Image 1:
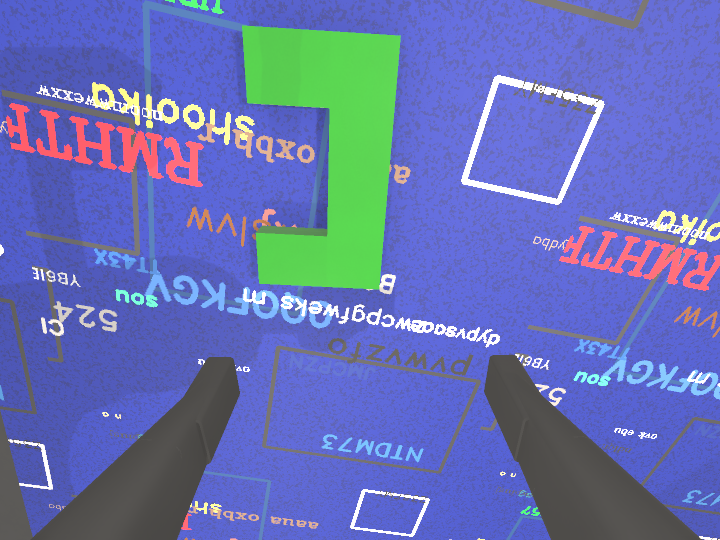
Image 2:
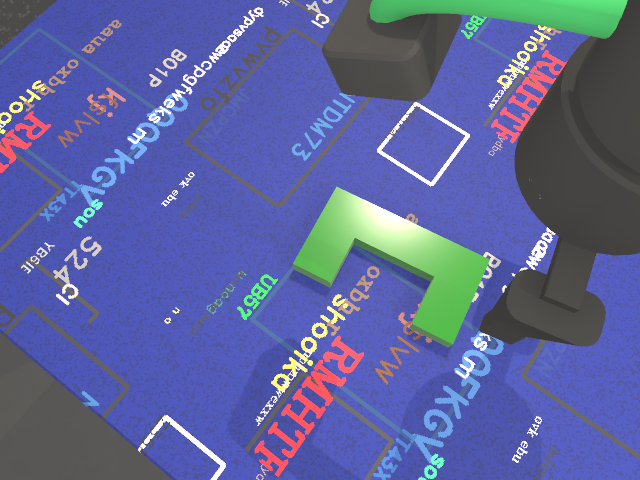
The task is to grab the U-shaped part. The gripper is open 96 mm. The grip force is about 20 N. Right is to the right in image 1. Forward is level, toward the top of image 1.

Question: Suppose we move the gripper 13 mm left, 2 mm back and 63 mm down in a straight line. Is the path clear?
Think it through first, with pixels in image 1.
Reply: Path of the gripper's tip: (361, 375) to (338, 300)
Height above the table: 74 mm to 12 mm
Nothing is in the way.
Answer: Yes
